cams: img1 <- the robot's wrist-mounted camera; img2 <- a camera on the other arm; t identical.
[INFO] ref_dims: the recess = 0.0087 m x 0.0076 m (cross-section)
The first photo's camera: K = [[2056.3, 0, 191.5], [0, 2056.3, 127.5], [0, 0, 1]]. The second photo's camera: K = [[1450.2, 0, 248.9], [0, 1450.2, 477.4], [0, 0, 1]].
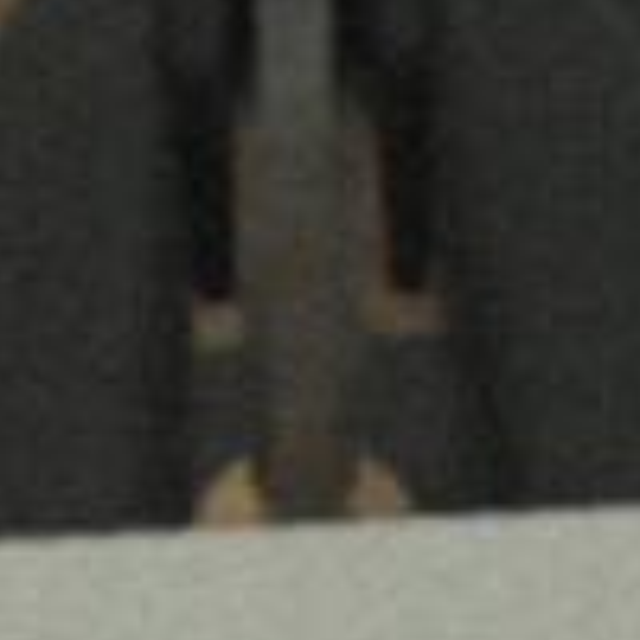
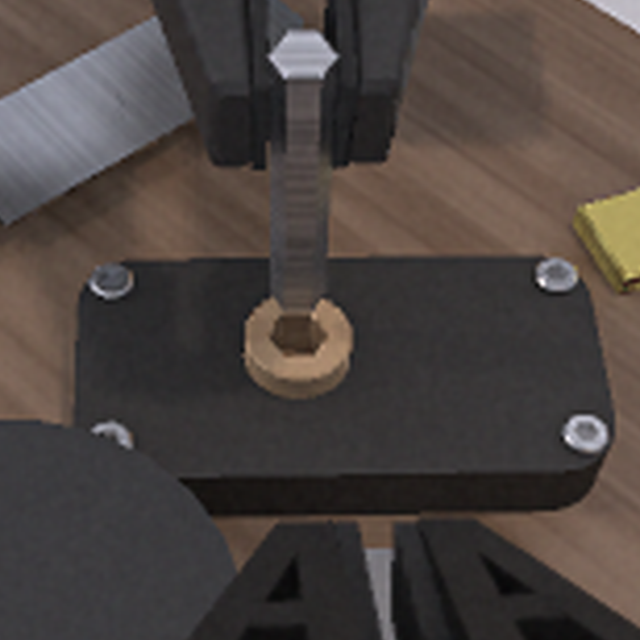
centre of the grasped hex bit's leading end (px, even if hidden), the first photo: (304, 484)
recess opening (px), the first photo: (303, 530)
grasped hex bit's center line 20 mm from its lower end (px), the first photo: (299, 272)
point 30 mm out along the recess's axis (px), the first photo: (275, 260)
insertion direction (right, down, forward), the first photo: [0.10, 0.70, 0.70]
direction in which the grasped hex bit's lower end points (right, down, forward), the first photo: [0.05, 0.78, 0.62]
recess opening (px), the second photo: (298, 334)
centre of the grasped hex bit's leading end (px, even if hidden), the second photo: (298, 294)
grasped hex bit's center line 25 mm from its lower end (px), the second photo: (300, 195)
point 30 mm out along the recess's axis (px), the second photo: (310, 200)
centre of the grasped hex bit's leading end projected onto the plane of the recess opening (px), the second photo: (295, 326)
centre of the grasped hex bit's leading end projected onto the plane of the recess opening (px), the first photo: (310, 547)
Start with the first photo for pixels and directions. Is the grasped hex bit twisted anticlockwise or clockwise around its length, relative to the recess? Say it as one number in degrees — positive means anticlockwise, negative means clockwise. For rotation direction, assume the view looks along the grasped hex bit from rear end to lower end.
-2
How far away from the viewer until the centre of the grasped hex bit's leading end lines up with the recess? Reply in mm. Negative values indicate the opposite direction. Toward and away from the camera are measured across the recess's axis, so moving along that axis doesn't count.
+2
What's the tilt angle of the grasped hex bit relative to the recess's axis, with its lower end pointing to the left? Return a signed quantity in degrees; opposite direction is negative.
+3
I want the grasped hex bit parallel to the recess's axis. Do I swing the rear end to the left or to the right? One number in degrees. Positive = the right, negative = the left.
-3
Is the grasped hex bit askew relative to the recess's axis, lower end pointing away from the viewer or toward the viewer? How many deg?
toward, 7°
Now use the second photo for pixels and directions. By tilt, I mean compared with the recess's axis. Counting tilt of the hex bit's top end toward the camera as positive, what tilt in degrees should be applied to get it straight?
-7°
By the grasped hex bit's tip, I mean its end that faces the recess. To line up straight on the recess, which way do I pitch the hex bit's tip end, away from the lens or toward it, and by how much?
Toward the lens, 7°
